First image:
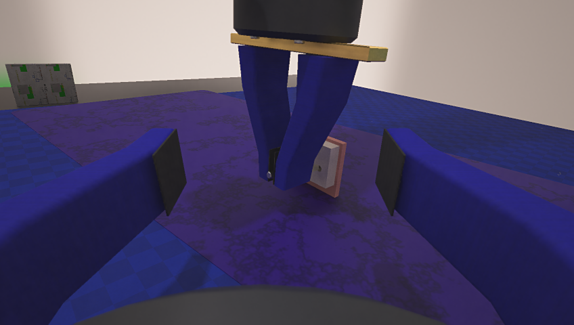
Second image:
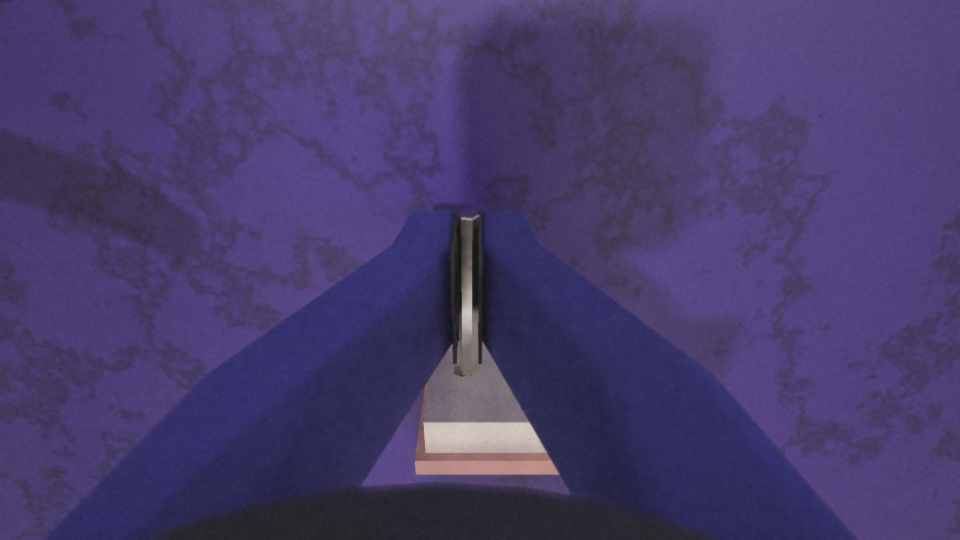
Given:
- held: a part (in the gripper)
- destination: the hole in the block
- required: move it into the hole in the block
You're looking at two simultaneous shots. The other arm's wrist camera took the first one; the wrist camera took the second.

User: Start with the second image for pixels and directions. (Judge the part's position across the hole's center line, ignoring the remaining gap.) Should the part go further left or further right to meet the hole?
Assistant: left
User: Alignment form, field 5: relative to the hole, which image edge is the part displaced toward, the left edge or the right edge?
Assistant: Right edge
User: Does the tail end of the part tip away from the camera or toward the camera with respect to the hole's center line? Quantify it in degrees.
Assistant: 7° toward
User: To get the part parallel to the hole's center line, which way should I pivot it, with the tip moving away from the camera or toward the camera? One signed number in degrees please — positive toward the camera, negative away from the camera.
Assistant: 7
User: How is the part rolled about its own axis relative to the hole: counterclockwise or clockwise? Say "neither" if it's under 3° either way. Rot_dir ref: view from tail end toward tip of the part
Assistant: Counterclockwise
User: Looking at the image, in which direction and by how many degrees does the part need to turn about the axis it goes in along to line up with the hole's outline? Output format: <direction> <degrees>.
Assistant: clockwise 20
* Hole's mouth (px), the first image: (319, 168)
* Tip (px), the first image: (317, 167)
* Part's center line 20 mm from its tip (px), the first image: (296, 170)
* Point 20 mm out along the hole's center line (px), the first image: (298, 175)
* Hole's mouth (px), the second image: (462, 370)
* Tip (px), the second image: (468, 370)
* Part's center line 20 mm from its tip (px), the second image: (468, 306)
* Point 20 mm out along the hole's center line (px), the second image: (460, 300)
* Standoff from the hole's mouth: 0.4 mm
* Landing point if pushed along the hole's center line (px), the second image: (468, 371)
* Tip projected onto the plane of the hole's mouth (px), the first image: (317, 167)
